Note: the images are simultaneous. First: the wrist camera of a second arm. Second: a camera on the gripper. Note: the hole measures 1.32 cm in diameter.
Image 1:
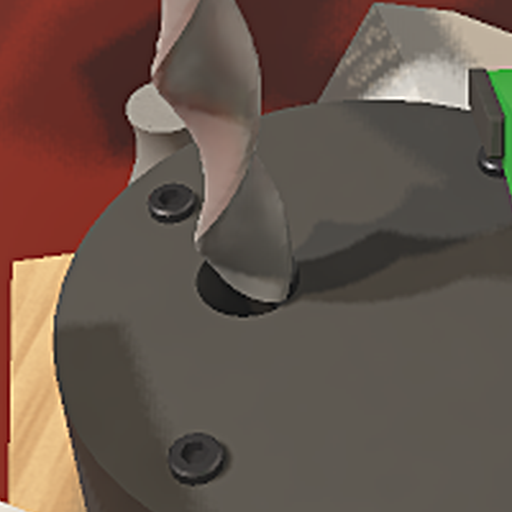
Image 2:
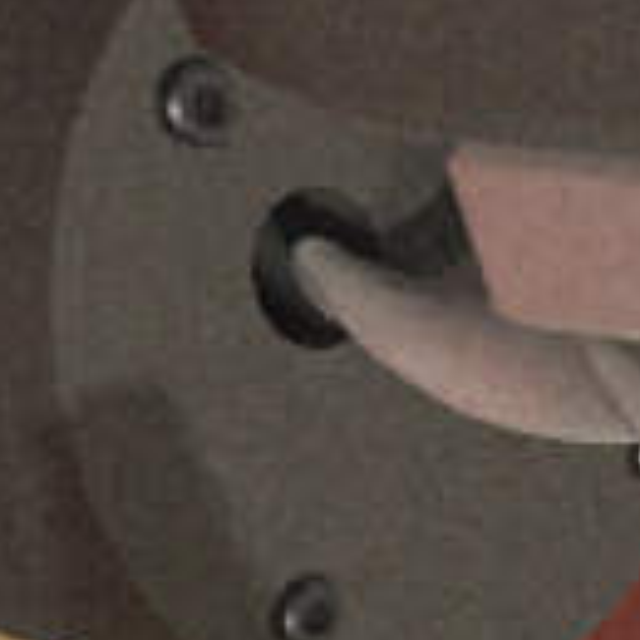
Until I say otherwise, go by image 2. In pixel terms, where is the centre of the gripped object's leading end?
(341, 286)
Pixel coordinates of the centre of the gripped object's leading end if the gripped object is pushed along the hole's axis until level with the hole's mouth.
(325, 283)
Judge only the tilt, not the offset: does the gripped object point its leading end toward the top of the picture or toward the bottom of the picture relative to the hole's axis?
up
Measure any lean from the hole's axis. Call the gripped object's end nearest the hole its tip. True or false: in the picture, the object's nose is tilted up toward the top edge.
True
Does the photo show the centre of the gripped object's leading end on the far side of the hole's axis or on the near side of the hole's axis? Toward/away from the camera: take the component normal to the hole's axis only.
far side
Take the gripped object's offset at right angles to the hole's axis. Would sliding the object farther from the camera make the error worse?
Yes
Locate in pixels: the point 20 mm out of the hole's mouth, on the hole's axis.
(519, 305)
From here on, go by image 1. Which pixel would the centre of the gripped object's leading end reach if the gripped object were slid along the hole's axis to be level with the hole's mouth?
(251, 284)
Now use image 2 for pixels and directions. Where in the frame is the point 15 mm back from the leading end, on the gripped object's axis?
(483, 341)
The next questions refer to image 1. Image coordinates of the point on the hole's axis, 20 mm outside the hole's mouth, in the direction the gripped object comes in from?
(233, 159)
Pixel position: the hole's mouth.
(248, 277)
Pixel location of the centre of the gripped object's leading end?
(250, 275)
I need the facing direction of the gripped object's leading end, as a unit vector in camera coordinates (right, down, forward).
[0.12, 0.71, 0.69]
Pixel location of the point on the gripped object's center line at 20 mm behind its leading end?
(228, 174)
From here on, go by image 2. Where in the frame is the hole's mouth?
(319, 268)
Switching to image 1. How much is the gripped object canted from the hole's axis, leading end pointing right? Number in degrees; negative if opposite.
3
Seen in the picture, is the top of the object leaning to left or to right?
left
